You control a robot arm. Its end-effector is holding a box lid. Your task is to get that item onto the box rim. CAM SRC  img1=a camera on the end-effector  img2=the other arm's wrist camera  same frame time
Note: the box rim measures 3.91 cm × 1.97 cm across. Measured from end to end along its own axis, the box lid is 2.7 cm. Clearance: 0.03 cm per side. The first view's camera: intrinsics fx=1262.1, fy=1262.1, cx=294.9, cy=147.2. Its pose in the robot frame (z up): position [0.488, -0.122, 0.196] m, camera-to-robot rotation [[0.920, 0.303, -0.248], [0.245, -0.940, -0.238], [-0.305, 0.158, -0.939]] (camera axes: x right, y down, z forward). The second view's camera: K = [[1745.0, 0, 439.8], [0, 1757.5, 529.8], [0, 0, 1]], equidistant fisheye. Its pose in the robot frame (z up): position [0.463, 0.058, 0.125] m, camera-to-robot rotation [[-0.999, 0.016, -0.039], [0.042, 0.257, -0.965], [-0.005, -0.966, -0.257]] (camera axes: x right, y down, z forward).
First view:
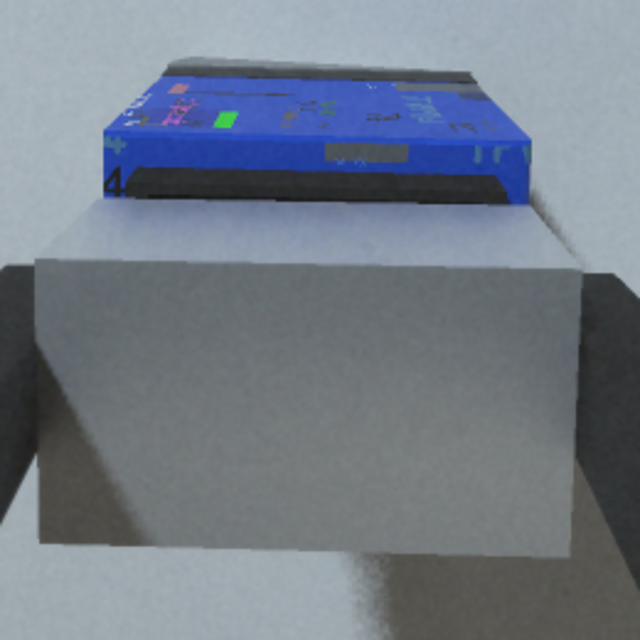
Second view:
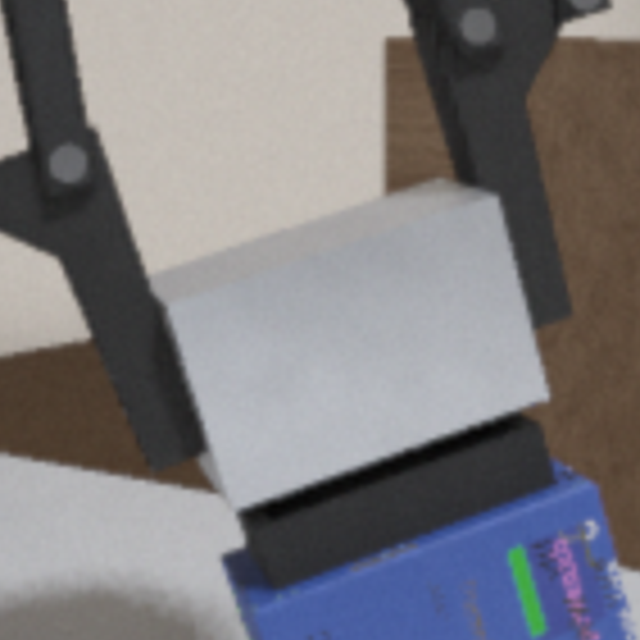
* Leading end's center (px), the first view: (311, 317)
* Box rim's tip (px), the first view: (313, 280)
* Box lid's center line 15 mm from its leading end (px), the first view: (307, 362)
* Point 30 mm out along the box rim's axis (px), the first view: (310, 383)
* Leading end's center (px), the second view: (369, 434)
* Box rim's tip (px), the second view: (381, 460)
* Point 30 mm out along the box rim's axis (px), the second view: (313, 242)
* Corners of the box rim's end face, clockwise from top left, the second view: (229, 494), (494, 396), (541, 424), (254, 530)
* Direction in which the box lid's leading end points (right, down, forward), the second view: [0.26, 0.90, 0.35]
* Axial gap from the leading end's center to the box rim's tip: 3.0 mm
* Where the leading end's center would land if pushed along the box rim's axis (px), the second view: (376, 454)
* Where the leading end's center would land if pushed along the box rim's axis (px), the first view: (311, 308)
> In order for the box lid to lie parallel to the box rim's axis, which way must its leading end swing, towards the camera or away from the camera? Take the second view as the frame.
Towards
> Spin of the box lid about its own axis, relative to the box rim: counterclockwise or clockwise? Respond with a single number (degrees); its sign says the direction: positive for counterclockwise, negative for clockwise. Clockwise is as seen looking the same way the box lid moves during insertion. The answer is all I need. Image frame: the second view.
+1
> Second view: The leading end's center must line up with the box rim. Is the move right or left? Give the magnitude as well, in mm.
Right, 0.4 mm
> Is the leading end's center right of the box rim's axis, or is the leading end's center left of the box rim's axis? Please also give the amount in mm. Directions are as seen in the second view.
Left, 0.4 mm
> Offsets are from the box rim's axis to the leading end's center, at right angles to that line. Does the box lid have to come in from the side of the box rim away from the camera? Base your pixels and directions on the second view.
Yes
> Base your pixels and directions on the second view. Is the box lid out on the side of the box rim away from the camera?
Yes
